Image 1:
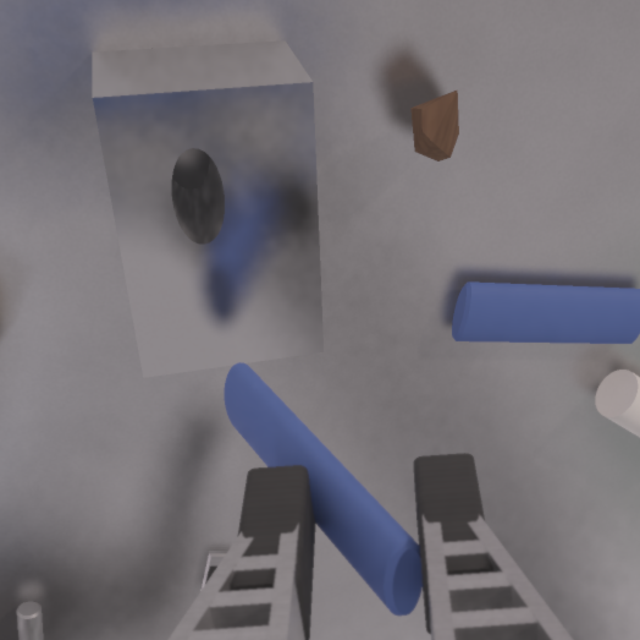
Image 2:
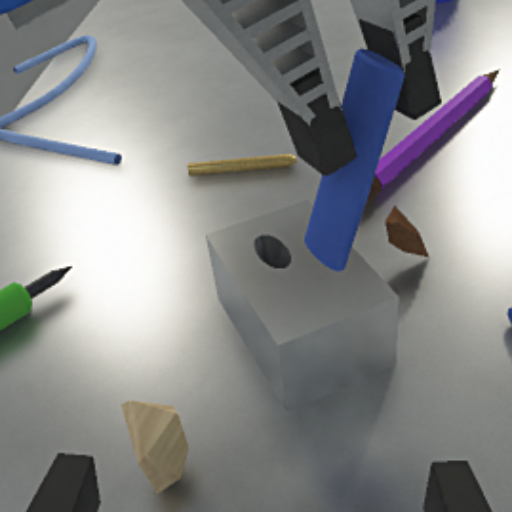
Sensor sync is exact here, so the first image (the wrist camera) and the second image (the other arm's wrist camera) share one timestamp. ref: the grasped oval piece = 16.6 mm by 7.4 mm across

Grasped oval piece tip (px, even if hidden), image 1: (241, 396)
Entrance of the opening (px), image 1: (198, 197)
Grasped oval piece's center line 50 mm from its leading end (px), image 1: (396, 569)
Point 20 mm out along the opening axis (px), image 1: (210, 246)
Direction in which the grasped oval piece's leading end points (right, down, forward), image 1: [-0.57, -0.49, 0.66]
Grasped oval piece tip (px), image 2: (323, 255)
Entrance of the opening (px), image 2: (272, 251)
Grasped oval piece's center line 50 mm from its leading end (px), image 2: (377, 71)
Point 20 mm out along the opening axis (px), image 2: (265, 197)
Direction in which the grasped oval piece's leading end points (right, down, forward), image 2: [-0.21, 0.87, 0.46]
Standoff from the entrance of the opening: 19.1 mm
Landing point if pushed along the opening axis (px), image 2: (327, 309)
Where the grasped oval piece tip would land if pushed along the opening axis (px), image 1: (228, 342)
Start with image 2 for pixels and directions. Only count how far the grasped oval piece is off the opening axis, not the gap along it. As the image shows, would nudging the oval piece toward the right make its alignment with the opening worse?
Yes
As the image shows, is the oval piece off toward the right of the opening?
Yes
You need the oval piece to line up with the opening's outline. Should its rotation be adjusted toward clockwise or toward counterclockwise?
It should be adjusted toward clockwise.
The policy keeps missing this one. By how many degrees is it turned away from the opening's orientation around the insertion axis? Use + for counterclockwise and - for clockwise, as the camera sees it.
4°
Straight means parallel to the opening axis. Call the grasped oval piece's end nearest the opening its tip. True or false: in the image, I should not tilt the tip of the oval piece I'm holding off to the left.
True
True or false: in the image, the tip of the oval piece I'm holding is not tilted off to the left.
False
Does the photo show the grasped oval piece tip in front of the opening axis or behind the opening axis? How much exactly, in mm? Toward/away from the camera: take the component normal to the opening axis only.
In front, 28.3 mm
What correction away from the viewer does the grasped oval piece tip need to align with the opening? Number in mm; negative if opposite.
28.3
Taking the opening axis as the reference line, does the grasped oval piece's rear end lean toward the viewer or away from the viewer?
Away
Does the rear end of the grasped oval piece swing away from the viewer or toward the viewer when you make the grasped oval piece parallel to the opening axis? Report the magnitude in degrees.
Toward, 6 deg
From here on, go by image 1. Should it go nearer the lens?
Yes
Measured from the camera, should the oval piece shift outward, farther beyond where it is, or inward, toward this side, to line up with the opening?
Inward
